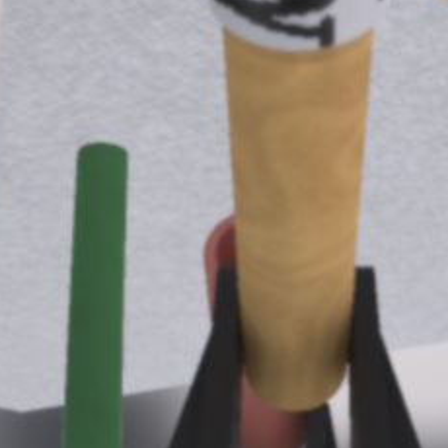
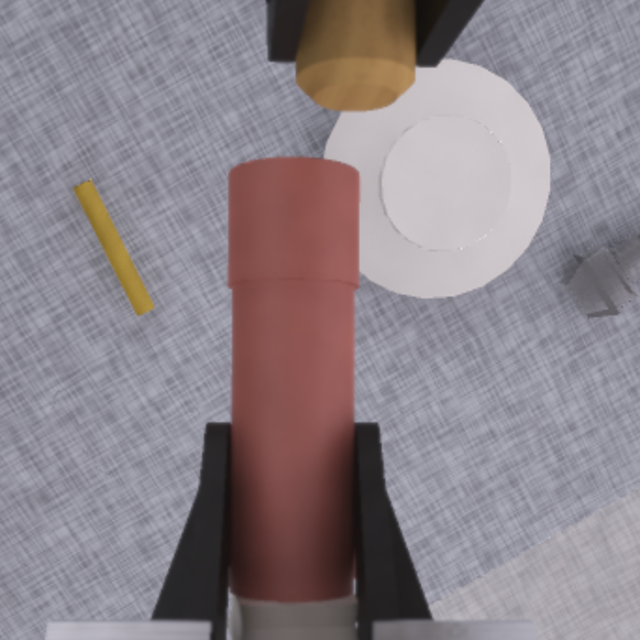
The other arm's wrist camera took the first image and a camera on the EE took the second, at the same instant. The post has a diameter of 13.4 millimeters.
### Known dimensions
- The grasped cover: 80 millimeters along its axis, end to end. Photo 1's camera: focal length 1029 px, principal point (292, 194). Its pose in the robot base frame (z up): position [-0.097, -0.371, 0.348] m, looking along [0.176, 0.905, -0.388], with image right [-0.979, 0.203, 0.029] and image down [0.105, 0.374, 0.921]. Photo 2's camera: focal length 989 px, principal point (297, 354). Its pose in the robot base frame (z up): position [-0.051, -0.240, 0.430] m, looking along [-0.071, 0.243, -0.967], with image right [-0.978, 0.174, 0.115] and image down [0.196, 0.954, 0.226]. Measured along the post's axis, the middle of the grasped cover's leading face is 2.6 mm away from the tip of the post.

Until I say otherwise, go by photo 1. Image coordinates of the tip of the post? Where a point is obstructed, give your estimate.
(295, 372)

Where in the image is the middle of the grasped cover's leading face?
(261, 252)

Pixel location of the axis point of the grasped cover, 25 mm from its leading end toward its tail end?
(264, 340)

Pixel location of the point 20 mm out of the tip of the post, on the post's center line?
(294, 444)

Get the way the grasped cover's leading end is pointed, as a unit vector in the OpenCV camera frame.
[0.00, -0.63, -0.77]

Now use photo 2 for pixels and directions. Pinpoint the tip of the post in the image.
(355, 98)

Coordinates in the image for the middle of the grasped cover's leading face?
(294, 173)

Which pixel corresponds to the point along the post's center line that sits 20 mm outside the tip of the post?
(356, 276)

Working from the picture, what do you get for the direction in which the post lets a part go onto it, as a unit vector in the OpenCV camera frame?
[0.00, -1.00, 0.09]

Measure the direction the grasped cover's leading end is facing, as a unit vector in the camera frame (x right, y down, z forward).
[0.01, -1.00, 0.06]

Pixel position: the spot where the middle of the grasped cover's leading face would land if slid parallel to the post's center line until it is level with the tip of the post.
(294, 153)

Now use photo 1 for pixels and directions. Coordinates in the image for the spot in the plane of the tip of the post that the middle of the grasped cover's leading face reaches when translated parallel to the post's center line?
(261, 241)

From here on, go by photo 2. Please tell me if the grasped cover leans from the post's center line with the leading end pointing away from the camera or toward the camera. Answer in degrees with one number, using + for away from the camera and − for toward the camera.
-1

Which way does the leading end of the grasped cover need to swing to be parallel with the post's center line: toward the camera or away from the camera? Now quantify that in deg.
away, 1 degree

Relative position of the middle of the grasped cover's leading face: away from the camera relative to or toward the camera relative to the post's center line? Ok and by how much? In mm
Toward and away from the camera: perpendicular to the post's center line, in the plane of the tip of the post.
away, 21 mm

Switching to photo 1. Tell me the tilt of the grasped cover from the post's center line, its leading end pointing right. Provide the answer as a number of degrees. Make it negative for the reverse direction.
0
